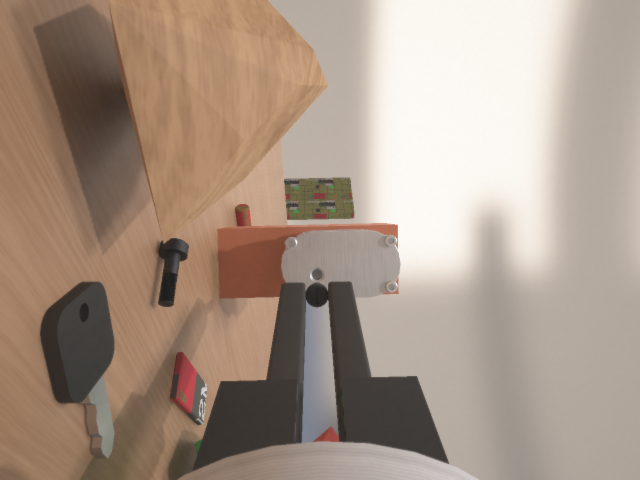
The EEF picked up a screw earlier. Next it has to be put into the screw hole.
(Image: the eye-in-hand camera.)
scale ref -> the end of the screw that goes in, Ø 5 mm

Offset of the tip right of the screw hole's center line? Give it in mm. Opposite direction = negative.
-0.5
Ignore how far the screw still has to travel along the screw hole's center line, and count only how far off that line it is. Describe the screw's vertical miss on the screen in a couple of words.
Too far down
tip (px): (316, 287)
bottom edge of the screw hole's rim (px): (317, 280)
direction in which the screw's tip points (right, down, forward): [-0.01, -0.05, 1.00]
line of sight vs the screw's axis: 9 degrees
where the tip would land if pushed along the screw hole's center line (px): (316, 279)
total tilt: 0 degrees
